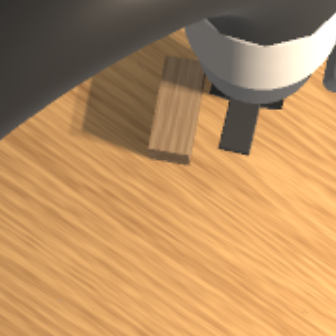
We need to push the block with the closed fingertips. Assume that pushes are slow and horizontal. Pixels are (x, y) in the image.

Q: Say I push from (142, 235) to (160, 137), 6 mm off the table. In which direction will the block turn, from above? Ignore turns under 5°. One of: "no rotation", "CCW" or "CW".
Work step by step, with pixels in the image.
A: In the image, it goes mostly up.
The center of mass is at (177, 110).
The push's line passes left of the center of mass.
Pushing up, left of the center of mass, turns it clockwise.
Answer: CW
